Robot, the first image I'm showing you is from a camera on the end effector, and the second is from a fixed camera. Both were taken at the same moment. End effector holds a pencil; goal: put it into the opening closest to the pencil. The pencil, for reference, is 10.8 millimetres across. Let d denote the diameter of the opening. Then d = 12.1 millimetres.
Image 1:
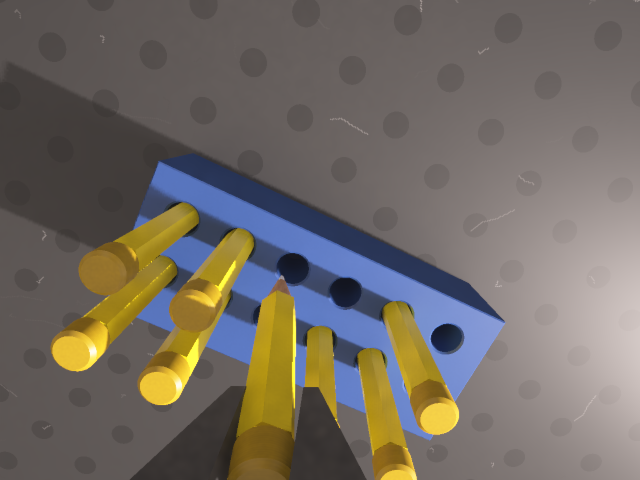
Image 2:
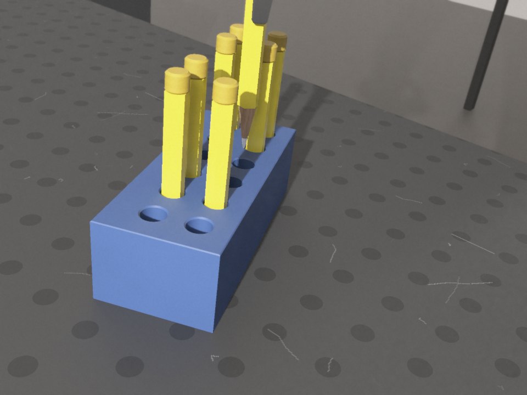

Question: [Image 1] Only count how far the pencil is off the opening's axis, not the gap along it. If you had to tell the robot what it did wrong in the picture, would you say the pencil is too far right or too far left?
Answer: I'd say it's too far left.

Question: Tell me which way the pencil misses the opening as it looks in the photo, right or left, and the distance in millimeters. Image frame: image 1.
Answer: Left, 3.2 millimeters

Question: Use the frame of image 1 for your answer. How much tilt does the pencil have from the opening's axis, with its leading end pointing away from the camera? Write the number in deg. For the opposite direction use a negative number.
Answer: -1

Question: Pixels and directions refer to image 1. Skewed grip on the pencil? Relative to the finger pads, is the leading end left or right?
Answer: Left

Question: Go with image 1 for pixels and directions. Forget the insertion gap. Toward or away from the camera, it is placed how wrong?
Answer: Too far away from the camera

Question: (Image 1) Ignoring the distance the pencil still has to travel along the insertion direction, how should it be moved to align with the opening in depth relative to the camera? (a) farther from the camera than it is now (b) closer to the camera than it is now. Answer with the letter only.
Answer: b

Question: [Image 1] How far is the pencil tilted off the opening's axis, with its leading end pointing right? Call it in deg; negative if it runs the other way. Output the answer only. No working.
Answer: -3

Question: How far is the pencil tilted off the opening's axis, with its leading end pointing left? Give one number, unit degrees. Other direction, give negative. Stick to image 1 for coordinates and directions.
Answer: 3
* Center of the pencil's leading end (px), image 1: [281, 276]
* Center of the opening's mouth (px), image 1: [292, 269]
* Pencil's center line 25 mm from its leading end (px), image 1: [278, 307]
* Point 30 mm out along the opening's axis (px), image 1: [286, 301]
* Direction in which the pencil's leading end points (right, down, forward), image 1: [-0.05, -0.27, 0.96]
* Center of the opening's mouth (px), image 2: [243, 163]
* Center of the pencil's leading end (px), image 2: [243, 147]
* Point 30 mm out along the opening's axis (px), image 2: [249, 110]
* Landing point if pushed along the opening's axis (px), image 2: [242, 160]
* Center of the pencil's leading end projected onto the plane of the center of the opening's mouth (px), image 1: [283, 270]

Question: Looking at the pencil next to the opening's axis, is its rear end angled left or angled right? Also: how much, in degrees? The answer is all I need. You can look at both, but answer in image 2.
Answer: 1° left
